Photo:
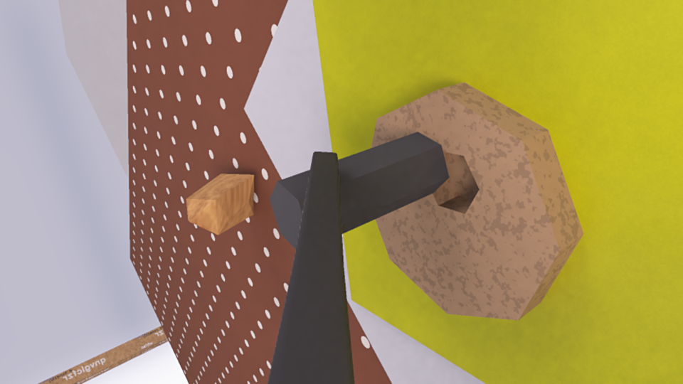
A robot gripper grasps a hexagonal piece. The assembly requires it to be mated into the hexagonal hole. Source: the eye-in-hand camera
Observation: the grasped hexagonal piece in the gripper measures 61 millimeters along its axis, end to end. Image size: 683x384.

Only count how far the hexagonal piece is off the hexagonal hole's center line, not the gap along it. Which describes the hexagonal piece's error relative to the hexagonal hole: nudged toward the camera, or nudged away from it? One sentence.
It's nudged away from the camera.
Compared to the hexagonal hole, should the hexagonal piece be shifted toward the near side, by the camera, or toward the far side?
Toward the near side, 7.1 mm.
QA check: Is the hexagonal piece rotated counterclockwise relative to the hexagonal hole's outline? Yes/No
No
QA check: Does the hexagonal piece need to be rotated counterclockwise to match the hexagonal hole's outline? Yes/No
Yes
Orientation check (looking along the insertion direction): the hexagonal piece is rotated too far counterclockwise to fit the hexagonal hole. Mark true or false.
False
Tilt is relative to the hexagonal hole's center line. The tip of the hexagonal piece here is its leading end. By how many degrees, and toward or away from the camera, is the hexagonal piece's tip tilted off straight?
2.7 degrees, toward the camera.
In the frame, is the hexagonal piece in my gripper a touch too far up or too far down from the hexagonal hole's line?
up
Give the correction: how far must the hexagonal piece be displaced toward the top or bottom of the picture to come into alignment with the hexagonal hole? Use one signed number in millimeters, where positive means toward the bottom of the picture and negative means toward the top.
+10.3 mm
